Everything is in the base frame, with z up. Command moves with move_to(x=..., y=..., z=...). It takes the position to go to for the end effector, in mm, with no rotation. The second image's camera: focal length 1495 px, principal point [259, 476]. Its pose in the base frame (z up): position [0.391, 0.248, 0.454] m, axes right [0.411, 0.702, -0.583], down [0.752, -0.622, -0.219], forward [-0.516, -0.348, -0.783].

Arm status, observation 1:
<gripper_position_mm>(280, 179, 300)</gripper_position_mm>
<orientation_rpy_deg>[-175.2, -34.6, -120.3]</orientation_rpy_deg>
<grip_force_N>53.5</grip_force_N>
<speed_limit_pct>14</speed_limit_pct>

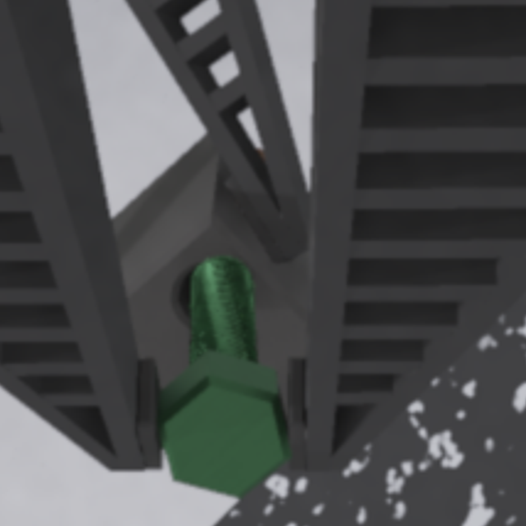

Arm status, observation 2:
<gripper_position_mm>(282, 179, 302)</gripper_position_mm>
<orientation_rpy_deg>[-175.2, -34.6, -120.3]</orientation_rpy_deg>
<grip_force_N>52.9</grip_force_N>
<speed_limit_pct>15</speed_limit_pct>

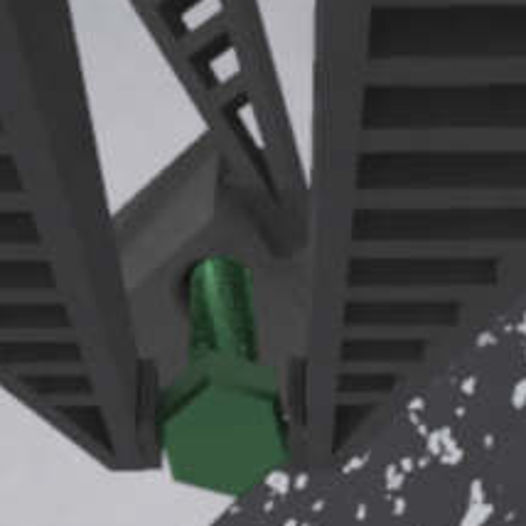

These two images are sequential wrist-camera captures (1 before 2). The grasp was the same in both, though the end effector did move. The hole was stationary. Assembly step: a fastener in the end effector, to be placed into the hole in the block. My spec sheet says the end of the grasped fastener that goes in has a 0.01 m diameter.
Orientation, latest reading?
[-175.2, -34.6, -120.3]
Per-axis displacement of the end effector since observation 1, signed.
(2, 0, 2)
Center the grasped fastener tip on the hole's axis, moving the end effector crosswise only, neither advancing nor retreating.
move_to(x=282, y=175, z=302)
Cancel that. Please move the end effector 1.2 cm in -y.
move_to(x=282, y=167, z=302)
